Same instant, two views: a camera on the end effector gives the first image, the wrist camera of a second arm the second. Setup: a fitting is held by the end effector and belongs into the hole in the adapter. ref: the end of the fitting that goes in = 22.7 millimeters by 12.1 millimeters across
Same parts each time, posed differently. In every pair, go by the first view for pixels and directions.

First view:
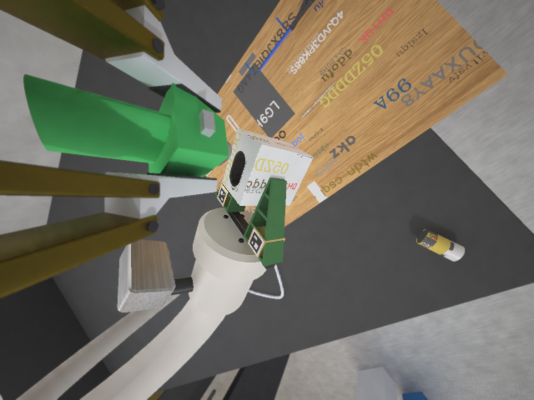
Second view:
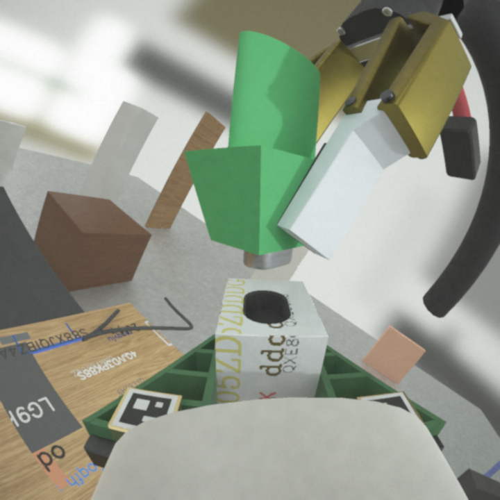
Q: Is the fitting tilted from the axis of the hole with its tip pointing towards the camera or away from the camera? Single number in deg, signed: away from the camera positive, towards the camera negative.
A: +2
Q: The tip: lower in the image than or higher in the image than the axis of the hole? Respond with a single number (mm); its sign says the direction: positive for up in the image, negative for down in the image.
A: +9
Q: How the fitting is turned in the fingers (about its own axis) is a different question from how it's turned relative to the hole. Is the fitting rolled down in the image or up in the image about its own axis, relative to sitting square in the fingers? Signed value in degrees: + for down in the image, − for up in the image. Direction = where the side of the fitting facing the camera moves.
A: -21
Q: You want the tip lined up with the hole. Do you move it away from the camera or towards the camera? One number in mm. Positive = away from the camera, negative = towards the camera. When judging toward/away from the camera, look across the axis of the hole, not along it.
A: +3
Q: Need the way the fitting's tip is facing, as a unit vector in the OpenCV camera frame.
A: [0.75, 0.01, 0.67]

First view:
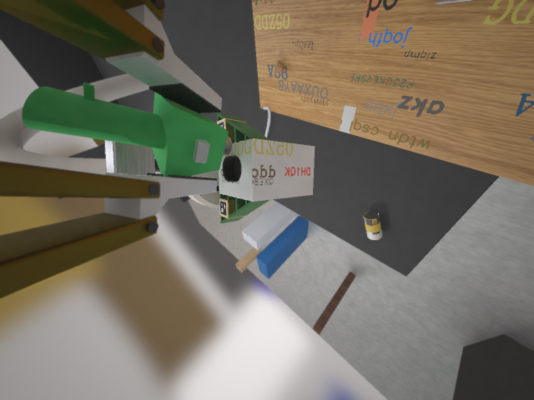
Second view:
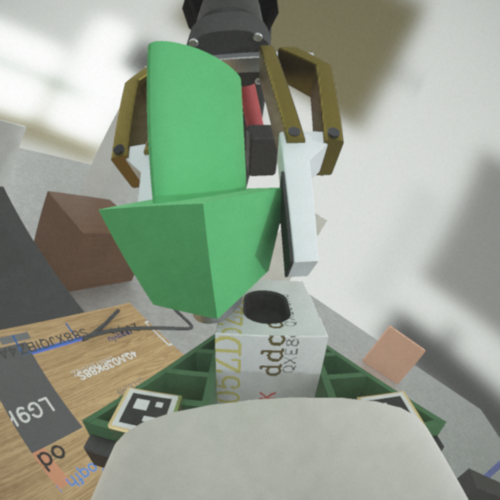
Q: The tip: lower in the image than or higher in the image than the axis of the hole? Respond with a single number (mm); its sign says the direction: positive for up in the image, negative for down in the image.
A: +16
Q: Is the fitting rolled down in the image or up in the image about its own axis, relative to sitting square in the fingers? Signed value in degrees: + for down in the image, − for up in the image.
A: +23
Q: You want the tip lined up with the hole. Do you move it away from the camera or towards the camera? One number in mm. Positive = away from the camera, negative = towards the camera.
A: -8
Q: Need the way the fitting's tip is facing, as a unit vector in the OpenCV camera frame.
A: [0.79, 0.01, 0.61]

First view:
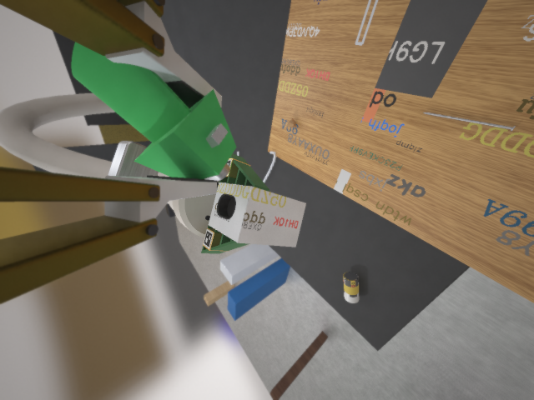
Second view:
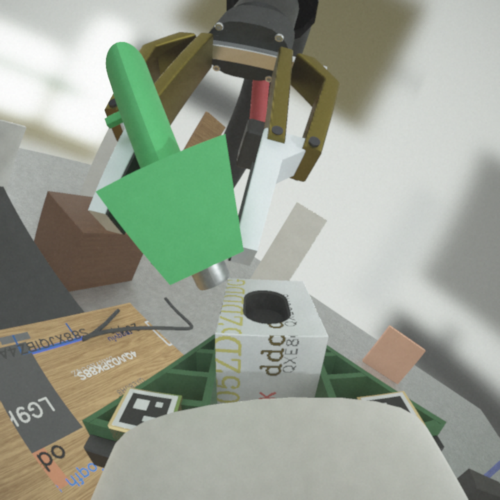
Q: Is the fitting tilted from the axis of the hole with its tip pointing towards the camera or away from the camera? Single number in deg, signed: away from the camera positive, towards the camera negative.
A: +1
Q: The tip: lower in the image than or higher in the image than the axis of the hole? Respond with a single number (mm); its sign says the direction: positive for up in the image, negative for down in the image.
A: +20
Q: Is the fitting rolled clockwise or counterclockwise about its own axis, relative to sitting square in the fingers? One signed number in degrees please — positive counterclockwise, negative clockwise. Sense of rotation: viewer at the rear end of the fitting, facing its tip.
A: +14
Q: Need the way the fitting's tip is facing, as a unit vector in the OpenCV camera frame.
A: [0.57, 0.59, 0.58]

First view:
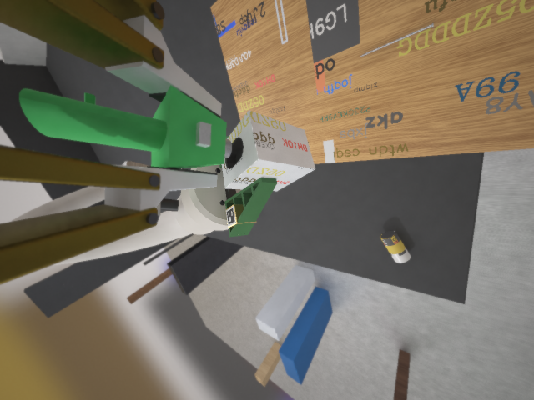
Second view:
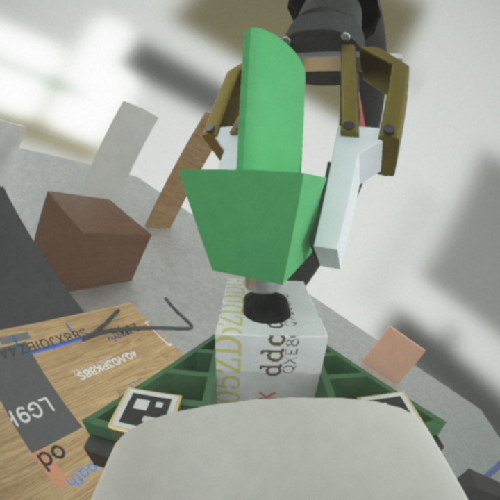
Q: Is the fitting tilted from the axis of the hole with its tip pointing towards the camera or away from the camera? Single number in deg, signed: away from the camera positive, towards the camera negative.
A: 0
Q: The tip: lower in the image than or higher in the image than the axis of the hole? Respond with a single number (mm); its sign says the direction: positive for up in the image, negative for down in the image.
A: +1
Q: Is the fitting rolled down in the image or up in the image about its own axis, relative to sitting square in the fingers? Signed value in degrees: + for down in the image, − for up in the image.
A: -2
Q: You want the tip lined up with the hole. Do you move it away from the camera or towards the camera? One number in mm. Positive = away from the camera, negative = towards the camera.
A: +2
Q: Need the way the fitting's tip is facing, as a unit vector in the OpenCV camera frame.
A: [0.79, 0.01, 0.61]
